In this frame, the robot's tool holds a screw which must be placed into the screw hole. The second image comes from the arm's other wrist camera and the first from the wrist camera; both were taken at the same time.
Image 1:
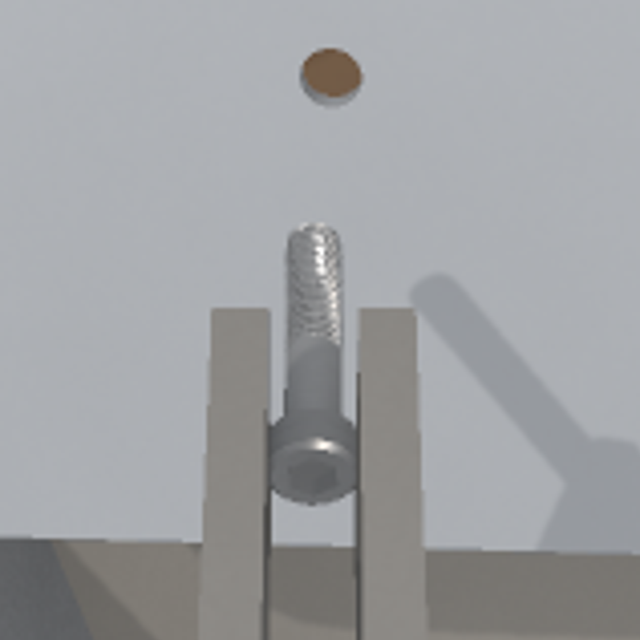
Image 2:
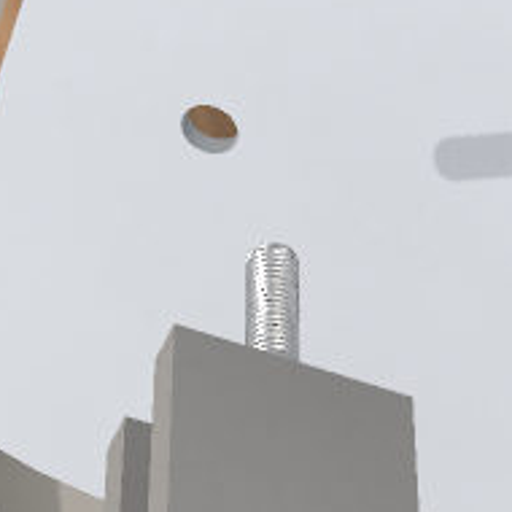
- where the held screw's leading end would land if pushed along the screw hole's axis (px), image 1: (327, 181)
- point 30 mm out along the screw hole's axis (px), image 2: (88, 402)
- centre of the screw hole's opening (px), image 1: (330, 78)
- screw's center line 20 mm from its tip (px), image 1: (313, 447)
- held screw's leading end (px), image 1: (313, 242)

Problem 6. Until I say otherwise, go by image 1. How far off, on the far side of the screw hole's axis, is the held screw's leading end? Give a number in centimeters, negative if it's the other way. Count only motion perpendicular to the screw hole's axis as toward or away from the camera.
0.80

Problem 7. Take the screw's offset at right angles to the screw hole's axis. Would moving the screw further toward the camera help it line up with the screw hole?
Yes

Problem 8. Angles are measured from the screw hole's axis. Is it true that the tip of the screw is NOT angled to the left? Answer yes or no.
no

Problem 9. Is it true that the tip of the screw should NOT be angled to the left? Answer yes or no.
yes

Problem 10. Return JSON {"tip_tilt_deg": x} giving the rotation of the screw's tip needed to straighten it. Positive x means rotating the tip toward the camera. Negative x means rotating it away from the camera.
{"tip_tilt_deg": -12}

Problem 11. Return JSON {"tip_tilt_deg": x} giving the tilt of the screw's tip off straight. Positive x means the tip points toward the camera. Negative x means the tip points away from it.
{"tip_tilt_deg": 12}
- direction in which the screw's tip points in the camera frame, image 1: [0.02, -0.78, 0.62]
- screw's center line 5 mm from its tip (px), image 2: (272, 307)
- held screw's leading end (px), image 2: (272, 261)
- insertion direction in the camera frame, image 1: [0.12, -0.61, 0.78]
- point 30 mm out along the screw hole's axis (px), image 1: (282, 279)
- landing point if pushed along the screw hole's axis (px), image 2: (304, 180)
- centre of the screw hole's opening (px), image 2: (209, 129)
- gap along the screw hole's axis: 0.95 cm
